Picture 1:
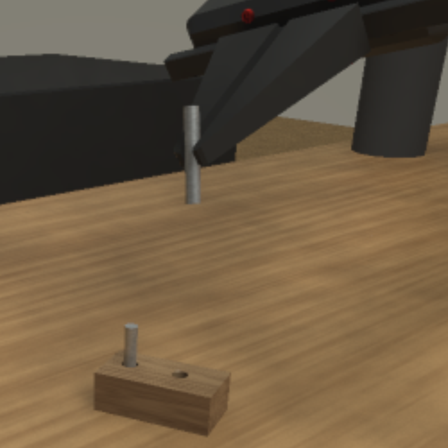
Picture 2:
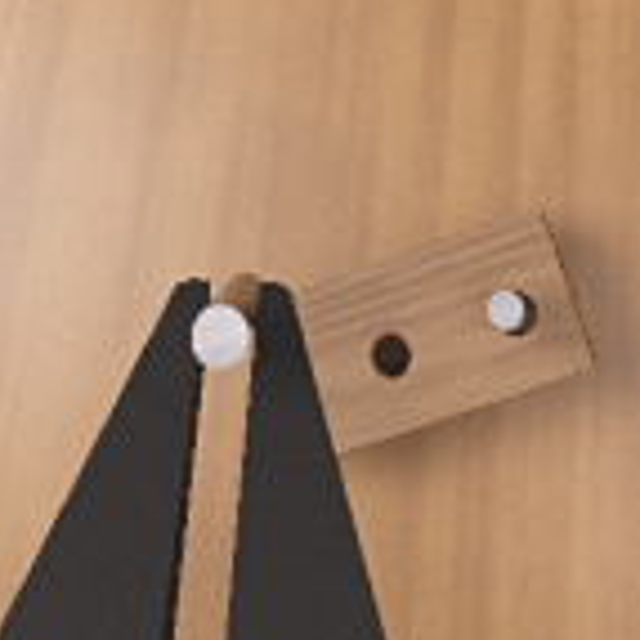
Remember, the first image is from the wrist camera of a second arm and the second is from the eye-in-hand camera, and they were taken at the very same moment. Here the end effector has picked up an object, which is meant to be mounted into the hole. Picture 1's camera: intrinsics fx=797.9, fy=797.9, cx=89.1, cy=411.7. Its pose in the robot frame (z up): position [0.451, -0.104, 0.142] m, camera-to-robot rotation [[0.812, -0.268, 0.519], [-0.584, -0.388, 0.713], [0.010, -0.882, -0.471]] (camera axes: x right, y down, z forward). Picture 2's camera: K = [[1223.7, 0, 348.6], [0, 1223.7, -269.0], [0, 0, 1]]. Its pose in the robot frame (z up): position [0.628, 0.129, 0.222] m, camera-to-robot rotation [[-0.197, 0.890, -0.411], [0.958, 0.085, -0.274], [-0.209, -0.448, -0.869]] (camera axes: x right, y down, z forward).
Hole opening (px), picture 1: [179, 374]
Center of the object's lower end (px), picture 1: [193, 203]
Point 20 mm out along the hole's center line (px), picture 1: [183, 323]
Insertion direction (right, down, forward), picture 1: [-0.01, 0.88, 0.47]
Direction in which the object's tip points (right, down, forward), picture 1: [0.05, 0.97, 0.23]
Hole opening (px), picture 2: [391, 355]
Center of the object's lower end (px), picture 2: [243, 296]
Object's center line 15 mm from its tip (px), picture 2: [233, 314]
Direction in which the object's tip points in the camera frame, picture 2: [-0.01, 0.32, 0.95]
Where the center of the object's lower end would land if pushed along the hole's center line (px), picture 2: [361, 315]
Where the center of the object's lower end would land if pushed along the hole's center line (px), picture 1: [180, 382]

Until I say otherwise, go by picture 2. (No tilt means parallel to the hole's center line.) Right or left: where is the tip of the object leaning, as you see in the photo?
left

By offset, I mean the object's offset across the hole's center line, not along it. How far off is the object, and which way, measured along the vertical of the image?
5.6 mm toward the top

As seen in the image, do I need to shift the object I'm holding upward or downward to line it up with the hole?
downward

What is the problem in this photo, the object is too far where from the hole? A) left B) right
A

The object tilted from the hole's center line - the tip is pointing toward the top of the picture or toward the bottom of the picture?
Up

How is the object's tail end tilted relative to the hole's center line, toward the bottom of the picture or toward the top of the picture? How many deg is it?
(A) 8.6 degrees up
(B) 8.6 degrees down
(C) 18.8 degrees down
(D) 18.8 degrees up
B

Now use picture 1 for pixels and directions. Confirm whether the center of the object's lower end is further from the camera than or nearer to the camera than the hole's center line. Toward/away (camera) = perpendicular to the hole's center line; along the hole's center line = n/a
Nearer

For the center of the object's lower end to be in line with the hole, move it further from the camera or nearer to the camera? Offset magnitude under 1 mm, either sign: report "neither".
Further
